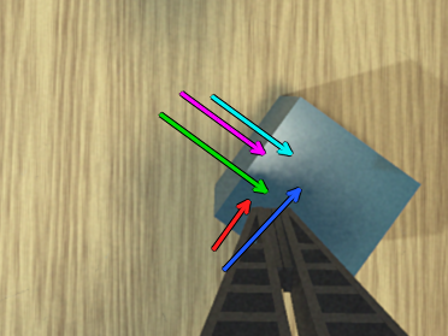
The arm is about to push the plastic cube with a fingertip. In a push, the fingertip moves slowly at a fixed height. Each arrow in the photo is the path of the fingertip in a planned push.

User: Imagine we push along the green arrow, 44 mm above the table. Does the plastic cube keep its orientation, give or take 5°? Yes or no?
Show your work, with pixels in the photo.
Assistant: The push goes from (161, 114) to (265, 191).
In the photo, it goes mostly right.
The center of mass is at (302, 184). Projected to the push's height, it's at (308, 191).
The push's line passes below the center of mass.
Pushing right, below the center of mass, turns it counterclockwise.
Answer: No
